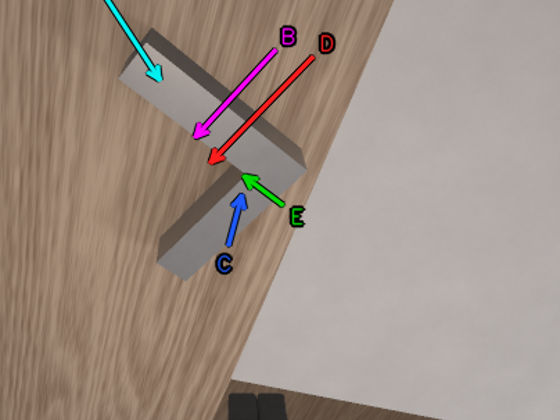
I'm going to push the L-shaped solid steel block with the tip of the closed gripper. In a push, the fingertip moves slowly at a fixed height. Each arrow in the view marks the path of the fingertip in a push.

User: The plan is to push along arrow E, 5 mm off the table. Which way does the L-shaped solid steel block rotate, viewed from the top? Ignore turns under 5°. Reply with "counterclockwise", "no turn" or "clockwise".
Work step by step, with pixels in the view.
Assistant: The push goes from (282, 204) to (244, 176).
In the view, it goes mostly left.
The center of mass is at (215, 164). Projected to the push's height, it's at (215, 157).
The push's line passes through the center of mass.
Pushing left, through the center of mass, slides it with almost no turn.
Answer: no turn
